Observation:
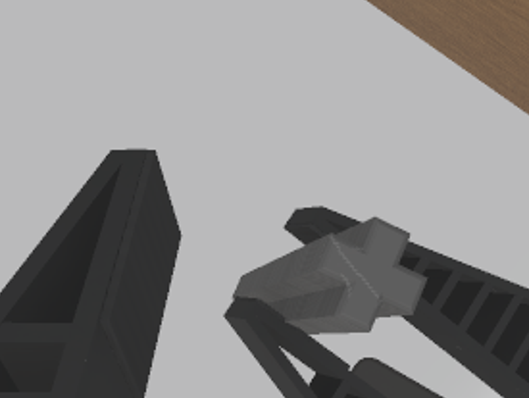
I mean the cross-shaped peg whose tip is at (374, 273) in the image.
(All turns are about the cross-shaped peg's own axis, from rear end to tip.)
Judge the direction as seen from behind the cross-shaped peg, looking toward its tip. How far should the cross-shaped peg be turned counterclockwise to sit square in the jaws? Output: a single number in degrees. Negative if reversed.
11
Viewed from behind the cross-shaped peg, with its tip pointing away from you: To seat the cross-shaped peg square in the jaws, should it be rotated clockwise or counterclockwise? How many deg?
counterclockwise, 11 deg
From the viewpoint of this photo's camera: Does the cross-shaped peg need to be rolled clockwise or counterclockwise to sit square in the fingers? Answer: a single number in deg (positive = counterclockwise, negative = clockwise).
-11
